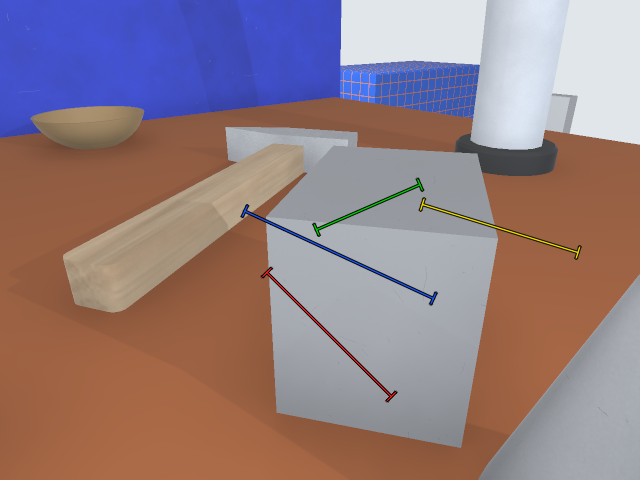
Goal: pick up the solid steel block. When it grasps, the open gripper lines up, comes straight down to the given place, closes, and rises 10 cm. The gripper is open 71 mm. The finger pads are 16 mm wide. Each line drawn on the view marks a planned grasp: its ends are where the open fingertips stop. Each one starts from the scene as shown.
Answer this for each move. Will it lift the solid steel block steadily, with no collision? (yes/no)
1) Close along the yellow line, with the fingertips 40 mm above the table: no
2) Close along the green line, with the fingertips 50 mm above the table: no
